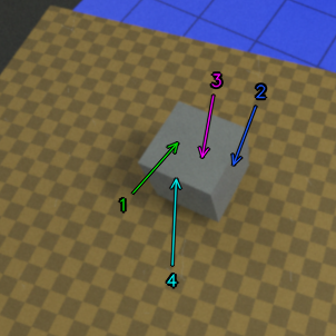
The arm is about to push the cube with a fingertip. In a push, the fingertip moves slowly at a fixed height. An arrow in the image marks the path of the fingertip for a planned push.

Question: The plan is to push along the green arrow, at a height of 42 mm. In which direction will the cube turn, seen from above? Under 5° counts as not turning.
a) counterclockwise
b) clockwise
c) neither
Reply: b
